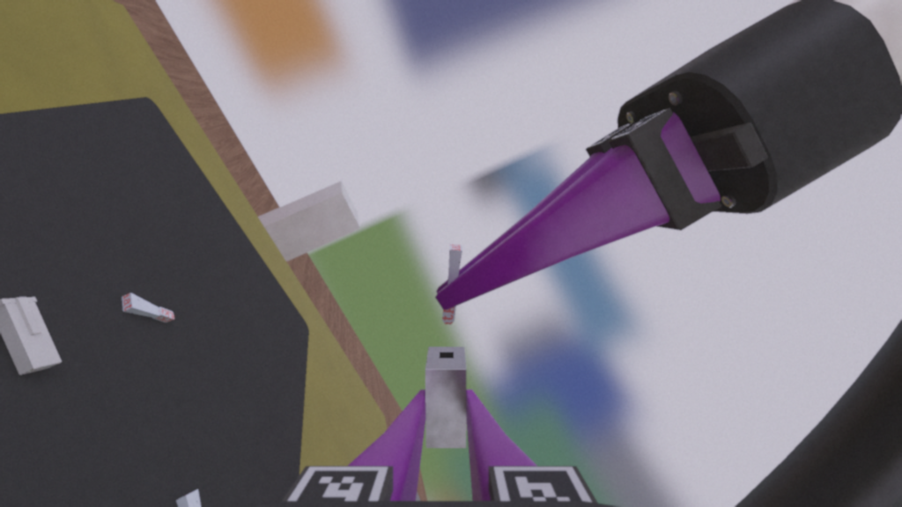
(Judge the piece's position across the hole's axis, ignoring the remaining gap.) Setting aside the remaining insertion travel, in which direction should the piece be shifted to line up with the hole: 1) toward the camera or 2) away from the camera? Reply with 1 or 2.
1
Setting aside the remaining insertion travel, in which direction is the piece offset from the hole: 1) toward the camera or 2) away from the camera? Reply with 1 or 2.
2
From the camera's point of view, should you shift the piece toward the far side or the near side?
The near side
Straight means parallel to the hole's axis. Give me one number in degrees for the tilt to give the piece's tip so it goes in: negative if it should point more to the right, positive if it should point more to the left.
-5.7°
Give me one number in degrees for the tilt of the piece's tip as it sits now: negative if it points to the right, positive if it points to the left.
+5.7°
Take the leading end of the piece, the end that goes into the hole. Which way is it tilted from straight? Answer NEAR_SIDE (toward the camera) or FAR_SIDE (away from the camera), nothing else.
FAR_SIDE
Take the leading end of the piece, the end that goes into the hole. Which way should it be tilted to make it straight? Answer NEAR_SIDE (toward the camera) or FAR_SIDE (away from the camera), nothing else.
NEAR_SIDE
